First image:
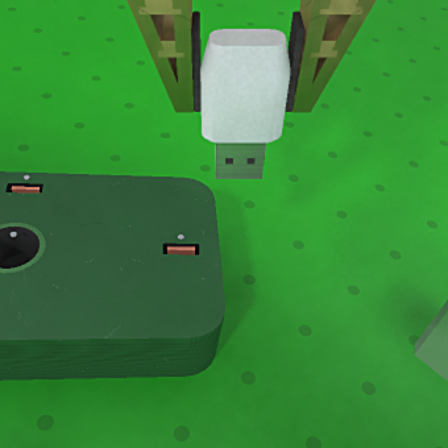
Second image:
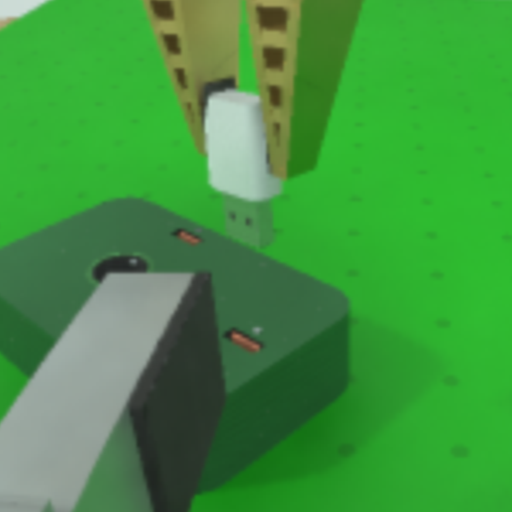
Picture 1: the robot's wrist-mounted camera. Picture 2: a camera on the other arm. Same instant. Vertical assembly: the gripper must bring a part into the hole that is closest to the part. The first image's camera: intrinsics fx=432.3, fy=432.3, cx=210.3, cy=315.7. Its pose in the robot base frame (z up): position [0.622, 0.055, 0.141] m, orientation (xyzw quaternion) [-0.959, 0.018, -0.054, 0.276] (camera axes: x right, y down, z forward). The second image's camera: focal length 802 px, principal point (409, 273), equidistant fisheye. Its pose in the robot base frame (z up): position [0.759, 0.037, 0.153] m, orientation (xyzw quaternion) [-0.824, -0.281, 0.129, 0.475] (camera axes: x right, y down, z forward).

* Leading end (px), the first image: (238, 174)
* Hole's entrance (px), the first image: (181, 249)
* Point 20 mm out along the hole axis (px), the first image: (183, 205)
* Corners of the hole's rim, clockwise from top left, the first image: (162, 243), (199, 243), (199, 254), (163, 254)
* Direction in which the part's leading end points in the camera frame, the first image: [0.00, 0.55, 0.83]
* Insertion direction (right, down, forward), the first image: [-0.09, 0.53, 0.84]
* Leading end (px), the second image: (250, 239)
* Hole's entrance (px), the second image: (243, 340)
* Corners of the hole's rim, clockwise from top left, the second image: (220, 335), (233, 327), (266, 345), (253, 353)
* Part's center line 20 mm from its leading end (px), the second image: (242, 154)
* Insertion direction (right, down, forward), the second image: [-0.05, 0.86, 0.51]
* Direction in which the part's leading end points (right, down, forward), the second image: [0.00, 0.89, 0.45]
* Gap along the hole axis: 38.3 mm
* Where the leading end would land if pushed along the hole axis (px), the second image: (258, 373)
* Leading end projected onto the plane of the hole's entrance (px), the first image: (221, 266)

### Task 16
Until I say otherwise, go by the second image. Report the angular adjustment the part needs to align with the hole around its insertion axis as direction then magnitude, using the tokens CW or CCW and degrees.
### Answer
CCW 4

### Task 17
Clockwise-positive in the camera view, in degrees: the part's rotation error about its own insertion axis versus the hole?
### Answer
4°

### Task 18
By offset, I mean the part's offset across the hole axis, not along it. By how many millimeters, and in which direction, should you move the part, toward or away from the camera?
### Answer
14.9 mm away from the camera

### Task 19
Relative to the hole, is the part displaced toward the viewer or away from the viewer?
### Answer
Toward the viewer

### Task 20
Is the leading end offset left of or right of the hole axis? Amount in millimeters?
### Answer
3.3 mm right

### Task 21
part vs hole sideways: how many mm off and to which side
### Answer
3.3 mm, right

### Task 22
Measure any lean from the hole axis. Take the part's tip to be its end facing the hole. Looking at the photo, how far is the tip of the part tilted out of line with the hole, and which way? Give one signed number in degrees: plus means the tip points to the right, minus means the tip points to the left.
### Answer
2°

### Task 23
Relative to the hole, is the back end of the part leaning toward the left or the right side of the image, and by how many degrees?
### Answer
Toward the left side, 2 degrees

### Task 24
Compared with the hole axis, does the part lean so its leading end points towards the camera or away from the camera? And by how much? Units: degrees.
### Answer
5 degrees towards

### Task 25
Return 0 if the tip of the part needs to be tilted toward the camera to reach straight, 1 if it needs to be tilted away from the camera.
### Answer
1
